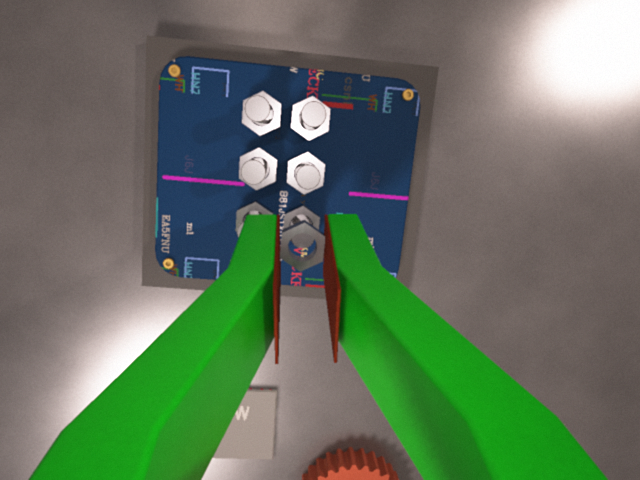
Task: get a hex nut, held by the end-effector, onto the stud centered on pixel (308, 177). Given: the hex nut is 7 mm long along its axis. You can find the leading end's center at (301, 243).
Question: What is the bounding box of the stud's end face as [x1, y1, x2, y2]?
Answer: [295, 164, 320, 189]
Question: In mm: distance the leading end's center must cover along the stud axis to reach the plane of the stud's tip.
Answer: Can't tell exactly from nearly end-on: about 2 to 17 mm. A side view would settle it.
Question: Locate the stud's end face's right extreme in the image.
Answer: (320, 177)
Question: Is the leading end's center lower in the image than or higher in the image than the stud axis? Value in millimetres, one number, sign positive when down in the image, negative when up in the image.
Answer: 19.9
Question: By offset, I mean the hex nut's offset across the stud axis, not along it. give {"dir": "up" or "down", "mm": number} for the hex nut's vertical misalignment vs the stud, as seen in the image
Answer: {"dir": "down", "mm": 19.9}
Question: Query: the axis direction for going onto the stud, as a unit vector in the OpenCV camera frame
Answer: [-0.05, -0.20, 0.98]
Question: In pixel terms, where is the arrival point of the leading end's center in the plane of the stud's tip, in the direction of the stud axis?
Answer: (301, 239)
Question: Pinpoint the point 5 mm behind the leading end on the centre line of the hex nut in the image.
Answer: (302, 246)
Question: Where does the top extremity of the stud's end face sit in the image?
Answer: (308, 164)
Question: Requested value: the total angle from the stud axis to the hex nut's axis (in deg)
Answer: 1.2°
